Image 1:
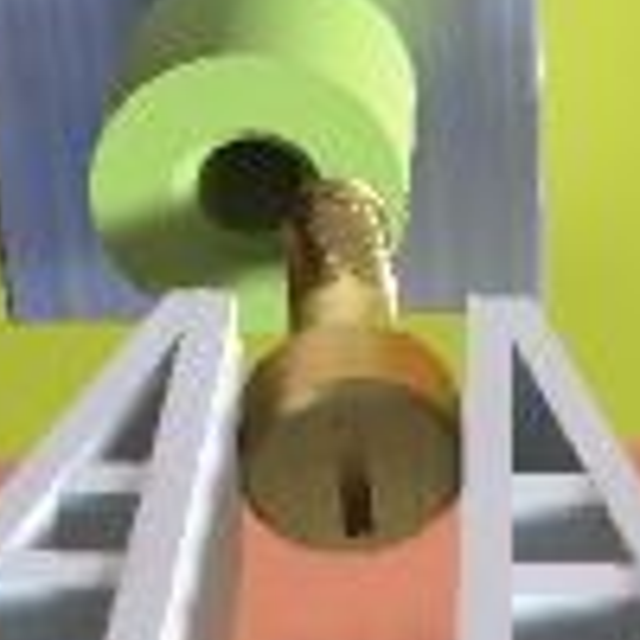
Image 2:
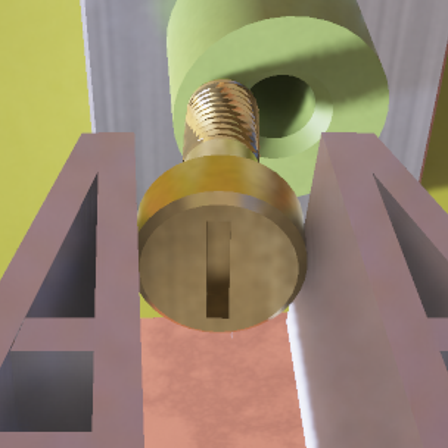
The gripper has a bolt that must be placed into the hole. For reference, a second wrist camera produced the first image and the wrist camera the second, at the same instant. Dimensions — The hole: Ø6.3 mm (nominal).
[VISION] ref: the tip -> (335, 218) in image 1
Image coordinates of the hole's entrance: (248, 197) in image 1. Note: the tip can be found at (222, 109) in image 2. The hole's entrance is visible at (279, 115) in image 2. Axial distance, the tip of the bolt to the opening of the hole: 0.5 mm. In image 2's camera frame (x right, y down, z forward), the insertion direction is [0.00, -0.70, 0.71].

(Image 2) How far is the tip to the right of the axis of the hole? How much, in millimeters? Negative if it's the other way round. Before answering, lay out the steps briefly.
Tip at (222, 109), hole at (279, 115)
Gap along the axis ≈ 0.5 mm
Pushed straight in, it lands at (221, 106)
Its miss has a component of 55.6 px to the left
Scale that way ≈ 12.17 px/mm
Offset = 55.6 / 12.17 = 4.6 mm
Final answer: -4.6

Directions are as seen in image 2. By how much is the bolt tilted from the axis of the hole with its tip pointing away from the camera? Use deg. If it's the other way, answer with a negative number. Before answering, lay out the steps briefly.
If it were straight, the bolt would be seen about 33° from end-on
It's seen about 27° from end-on
Its tail end leans 33 - 27 = 6° nearer to the camera, so its tip points further from the camera
Final answer: 6

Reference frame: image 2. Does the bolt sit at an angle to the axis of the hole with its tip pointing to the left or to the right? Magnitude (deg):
right, 4 degrees

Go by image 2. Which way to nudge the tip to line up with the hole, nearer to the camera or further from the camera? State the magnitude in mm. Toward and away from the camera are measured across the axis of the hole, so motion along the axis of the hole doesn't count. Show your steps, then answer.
Image 2: tip at (222, 109), hole at (279, 115)
Image 1: tip at (335, 218), hole at (248, 197)
Let g be the gap along the axis, d the offset away from image 2's camera, and s the offset to the right in image 2
s ≈ -4.6 mm
In image 2 it looks -1.6 mm out along the axis: 0.56 g + 0.83 d + 0.04 s = -1.6
In image 1 it looks 0.2 mm out along the axis: 0.49 g - 0.79 d + 0.37 s = 0.2
Solving: g = 0.5 mm, d = -2.1 mm
Final answer: further, 2.1 mm

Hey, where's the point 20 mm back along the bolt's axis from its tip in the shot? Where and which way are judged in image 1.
(351, 443)

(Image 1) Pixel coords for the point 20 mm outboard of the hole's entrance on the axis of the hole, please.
(212, 389)

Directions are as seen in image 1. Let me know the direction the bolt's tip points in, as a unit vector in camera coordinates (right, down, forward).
[-0.10, -0.54, 0.84]

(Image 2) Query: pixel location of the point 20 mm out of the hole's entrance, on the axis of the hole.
(316, 276)

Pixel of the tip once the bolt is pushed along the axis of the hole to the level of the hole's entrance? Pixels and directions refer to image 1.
(336, 213)

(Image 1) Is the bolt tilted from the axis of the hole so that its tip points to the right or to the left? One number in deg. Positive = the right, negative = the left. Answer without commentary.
-6

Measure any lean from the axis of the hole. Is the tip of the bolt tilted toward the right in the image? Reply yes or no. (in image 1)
no
